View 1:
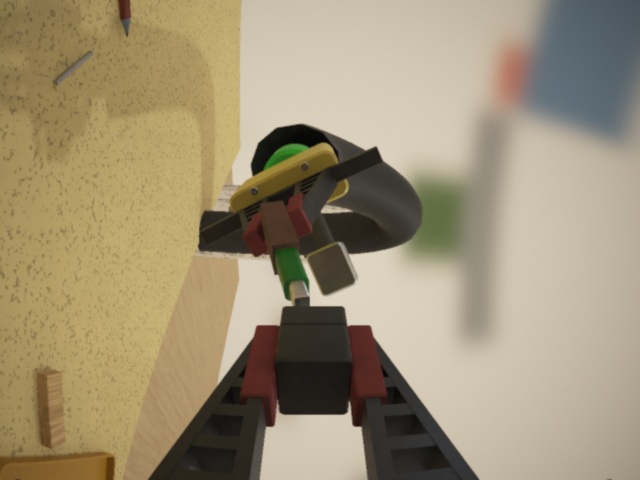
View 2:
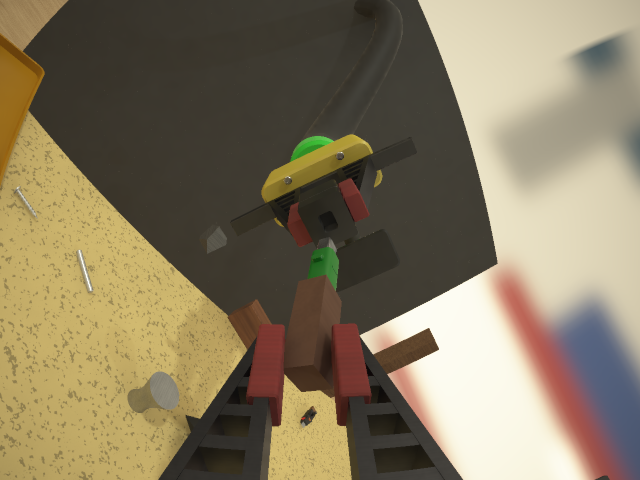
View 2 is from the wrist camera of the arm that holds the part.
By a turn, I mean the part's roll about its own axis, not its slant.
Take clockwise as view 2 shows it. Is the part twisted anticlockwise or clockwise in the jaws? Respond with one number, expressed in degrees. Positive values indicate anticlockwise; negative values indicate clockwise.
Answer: 25
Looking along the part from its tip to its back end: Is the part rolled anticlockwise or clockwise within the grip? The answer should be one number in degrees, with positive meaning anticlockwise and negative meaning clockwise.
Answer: -25
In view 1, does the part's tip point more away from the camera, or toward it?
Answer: toward
